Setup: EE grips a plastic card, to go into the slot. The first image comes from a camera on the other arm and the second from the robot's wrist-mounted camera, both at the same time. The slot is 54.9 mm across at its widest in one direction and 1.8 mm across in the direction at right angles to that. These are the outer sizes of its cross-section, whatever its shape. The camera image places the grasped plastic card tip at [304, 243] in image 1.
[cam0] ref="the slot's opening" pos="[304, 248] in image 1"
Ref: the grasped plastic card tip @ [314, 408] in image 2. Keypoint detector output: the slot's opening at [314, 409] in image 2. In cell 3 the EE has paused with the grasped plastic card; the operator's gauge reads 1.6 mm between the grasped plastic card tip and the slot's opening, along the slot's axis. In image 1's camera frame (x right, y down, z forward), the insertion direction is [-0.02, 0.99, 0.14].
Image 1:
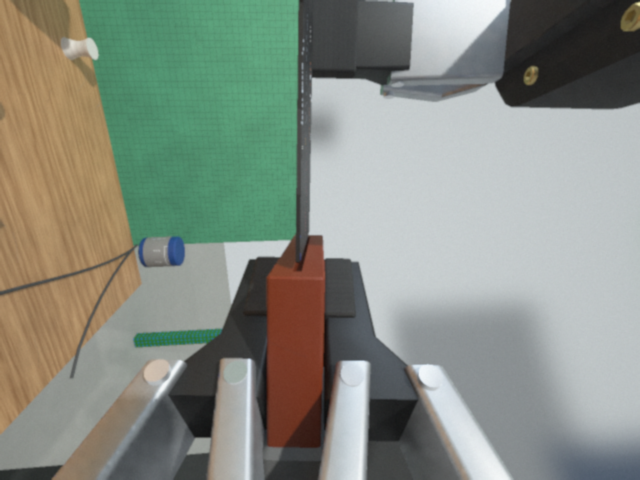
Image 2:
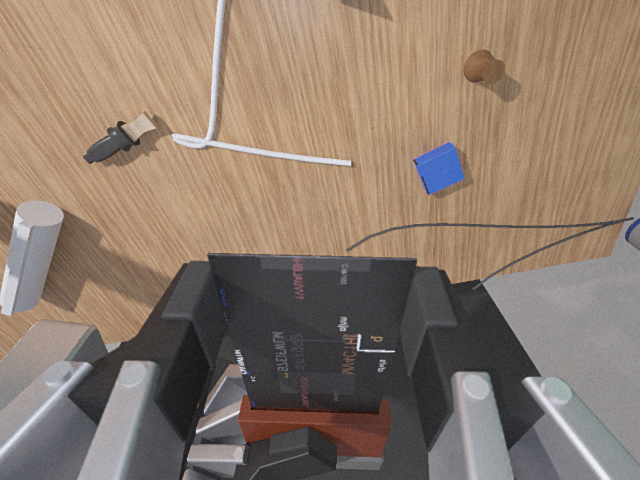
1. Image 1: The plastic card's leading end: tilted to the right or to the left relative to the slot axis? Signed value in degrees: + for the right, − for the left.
0

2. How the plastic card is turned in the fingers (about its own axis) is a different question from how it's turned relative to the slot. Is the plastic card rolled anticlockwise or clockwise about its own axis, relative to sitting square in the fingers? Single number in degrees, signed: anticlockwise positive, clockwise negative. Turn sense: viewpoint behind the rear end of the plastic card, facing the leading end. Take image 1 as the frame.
0

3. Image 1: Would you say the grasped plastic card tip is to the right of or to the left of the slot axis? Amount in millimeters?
0.0 mm

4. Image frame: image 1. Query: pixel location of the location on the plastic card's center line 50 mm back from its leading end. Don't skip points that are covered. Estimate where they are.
[307, 54]

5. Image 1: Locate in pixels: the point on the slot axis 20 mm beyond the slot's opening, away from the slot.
[305, 177]

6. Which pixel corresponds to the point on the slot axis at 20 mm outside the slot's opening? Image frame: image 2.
[314, 386]

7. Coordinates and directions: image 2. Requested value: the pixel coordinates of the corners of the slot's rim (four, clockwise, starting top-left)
[252, 405], [377, 410], [378, 414], [251, 409]

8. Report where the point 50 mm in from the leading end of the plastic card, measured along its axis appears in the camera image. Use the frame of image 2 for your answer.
[313, 338]

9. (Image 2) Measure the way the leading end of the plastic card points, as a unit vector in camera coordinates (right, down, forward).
[0.00, 0.78, 0.63]

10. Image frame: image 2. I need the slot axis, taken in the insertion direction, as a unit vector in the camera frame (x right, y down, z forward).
[0.00, 0.78, 0.63]

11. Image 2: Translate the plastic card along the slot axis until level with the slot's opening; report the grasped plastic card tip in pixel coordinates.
[314, 409]

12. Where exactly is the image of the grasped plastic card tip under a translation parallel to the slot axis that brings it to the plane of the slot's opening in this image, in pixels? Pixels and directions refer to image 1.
[304, 248]
